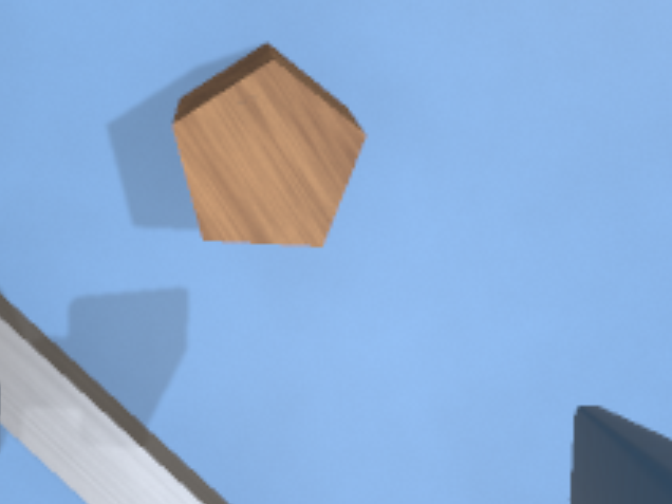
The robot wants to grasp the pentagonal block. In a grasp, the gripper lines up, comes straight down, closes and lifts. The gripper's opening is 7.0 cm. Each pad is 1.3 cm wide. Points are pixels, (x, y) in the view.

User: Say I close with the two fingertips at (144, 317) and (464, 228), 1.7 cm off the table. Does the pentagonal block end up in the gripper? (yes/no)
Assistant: no
